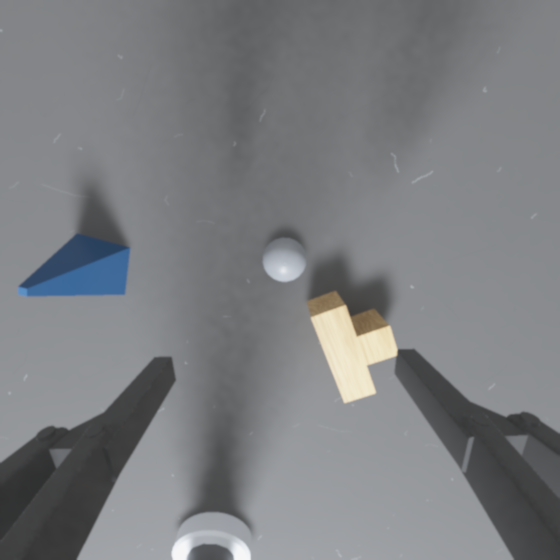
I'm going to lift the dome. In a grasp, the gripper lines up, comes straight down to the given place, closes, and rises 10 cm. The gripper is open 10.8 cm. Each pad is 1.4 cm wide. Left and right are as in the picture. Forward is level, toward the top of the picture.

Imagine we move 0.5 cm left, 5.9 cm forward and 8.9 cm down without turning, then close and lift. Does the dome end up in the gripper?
No

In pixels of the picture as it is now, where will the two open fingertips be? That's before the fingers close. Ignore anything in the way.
[205, 230] and [347, 225]

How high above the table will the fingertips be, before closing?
1.1 cm

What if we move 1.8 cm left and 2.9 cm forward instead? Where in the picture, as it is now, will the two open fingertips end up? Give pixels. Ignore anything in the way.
[125, 315] and [363, 307]

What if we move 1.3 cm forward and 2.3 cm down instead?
[187, 322] and [380, 316]

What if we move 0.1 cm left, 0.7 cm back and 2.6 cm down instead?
[191, 352] and [372, 346]

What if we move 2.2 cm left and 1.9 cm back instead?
[136, 400] and [348, 393]
